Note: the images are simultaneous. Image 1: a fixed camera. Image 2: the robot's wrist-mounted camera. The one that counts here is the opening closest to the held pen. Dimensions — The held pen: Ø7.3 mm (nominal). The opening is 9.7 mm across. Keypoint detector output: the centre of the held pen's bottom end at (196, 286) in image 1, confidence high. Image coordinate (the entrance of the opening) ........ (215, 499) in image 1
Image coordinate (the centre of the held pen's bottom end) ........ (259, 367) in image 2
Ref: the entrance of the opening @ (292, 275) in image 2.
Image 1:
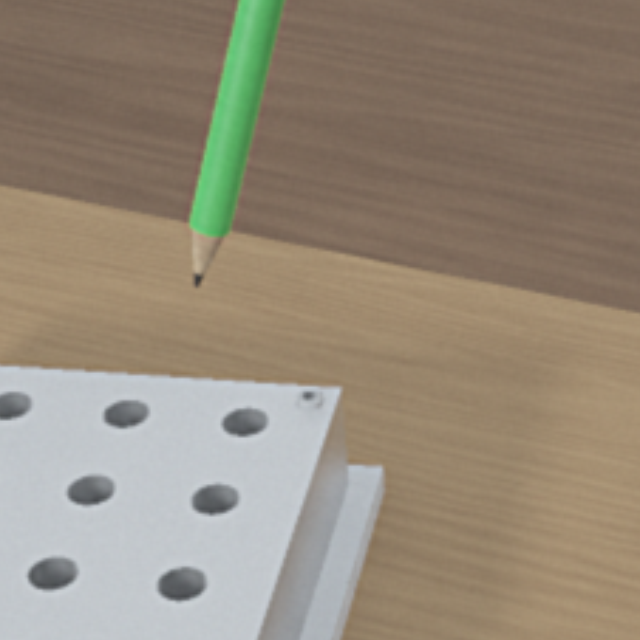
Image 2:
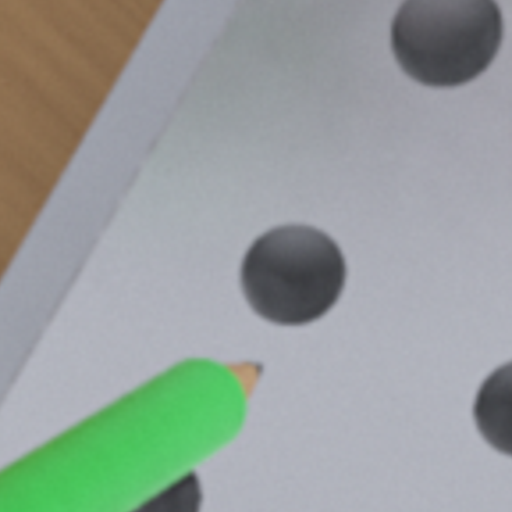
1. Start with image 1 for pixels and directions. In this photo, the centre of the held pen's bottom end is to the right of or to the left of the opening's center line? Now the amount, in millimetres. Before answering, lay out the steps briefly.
Leading end at (196, 286), opening at (215, 499)
Gap along the axis ≈ 51.9 mm
Pushed straight in, it lands at (225, 509)
Its miss has a component of 8.6 px to the right
Scale that way ≈ 5.17 px/mm
Offset = 8.6 / 5.17 = 1.7 mm
So: Right, 1.7 mm
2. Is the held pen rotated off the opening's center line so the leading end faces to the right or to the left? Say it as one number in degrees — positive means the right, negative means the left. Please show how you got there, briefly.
Leading end at (196, 286)
50 mm back along its center line: (256, 27)
If it were straight, that would be at (163, 33)
The difference has a component of 93.4 px to the right
At about 6.04 px/mm, that's 93.4 / 6.04 = 15.5 mm
Its back end leans asin(15.5 / 50) = 18° that way, so its leading end points to the left
So: -18
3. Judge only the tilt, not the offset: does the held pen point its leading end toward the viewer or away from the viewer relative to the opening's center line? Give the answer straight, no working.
Toward
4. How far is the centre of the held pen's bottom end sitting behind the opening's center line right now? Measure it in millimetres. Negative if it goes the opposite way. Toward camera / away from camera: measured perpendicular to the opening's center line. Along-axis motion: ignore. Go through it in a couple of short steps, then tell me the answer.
Leading end at (196, 286), opening at (215, 499)
Gap along the axis ≈ 51.9 mm
Pushed straight in, it lands at (225, 509)
Its miss has a component of 11.2 px toward the viewer
Scale that way ≈ 3.21 px/mm
Offset = 11.2 / 3.21 = 3.5 mm
So: -3.5
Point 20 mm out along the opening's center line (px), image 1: (204, 417)
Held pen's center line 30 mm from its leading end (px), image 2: (101, 468)
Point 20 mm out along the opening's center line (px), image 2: (284, 322)
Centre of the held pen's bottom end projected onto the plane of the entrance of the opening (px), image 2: (283, 235)
